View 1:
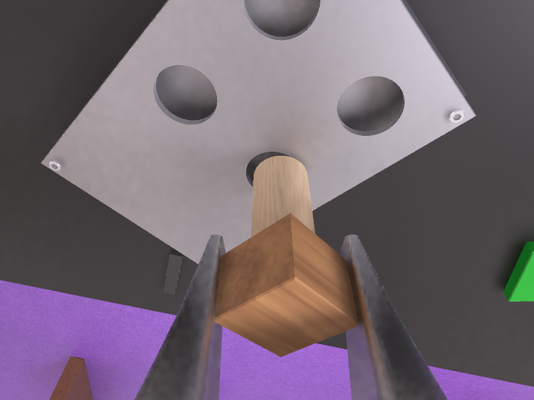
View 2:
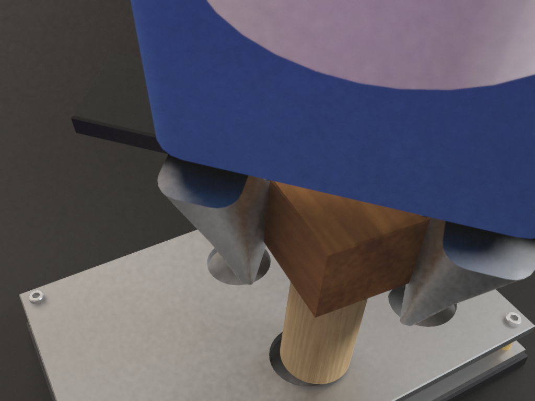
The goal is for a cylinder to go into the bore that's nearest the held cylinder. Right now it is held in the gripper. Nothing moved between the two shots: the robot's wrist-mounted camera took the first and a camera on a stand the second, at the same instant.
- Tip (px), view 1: (280, 177)
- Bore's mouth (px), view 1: (273, 174)
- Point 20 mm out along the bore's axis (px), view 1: (270, 204)
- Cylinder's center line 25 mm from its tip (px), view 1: (282, 216)
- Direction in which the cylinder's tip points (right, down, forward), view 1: [0.00, -0.67, 0.74]
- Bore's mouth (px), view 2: (305, 354)
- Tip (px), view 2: (315, 353)
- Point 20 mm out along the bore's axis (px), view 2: (307, 317)
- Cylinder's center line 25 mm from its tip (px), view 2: (325, 306)
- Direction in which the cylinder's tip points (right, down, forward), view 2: [-0.08, 0.75, 0.66]
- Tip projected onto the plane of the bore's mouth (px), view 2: (315, 356)
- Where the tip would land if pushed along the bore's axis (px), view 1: (280, 175)

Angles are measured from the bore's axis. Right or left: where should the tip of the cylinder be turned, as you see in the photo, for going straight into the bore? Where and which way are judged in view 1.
right

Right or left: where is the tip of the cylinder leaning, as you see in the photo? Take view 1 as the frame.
left

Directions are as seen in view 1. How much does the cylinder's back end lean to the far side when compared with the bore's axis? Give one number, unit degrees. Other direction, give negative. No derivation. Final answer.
-1

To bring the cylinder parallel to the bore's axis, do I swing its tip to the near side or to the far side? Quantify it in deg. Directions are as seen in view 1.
1° to the near side

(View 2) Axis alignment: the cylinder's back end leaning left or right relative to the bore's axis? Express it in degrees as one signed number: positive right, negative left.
5

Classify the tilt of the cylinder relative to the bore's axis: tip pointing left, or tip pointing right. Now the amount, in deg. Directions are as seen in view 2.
5° left
